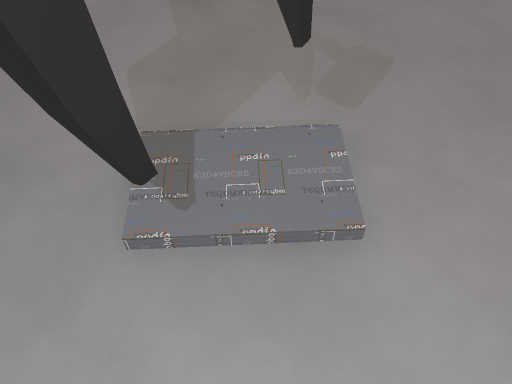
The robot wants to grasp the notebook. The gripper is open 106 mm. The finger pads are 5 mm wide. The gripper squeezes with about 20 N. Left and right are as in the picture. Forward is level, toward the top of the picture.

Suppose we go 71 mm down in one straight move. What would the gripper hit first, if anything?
The notebook
